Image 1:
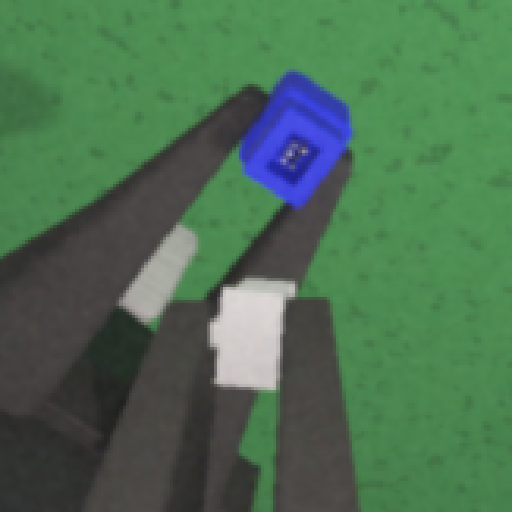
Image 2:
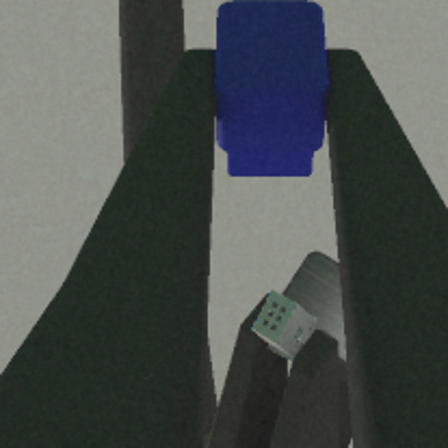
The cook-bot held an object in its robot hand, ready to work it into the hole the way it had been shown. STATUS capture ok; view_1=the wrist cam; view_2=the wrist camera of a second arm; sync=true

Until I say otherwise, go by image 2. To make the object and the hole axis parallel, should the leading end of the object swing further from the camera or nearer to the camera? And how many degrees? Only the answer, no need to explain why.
15 degrees further
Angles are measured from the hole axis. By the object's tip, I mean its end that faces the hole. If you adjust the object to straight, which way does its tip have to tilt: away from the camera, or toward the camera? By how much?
Away from the camera, 15 degrees
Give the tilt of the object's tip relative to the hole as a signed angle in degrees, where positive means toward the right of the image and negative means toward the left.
-15°
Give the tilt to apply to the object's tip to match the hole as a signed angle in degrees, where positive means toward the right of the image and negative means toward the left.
+15°
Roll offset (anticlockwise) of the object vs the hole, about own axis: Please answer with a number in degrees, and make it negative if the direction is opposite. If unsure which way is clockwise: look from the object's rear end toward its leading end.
+32
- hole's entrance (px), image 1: [293, 159]
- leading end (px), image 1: [268, 315]
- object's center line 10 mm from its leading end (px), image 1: [258, 327]
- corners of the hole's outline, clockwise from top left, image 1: [292, 129], [322, 150], [294, 187], [264, 167]
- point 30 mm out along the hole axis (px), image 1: [289, 222]
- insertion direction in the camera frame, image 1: [0.03, -0.21, 0.98]
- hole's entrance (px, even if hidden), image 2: [269, 137]
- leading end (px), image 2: [274, 316]
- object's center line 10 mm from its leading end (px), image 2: [285, 326]
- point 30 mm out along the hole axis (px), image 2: [267, 233]
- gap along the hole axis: 61 mm
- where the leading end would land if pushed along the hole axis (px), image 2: [279, 140]
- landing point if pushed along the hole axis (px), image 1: [284, 156]
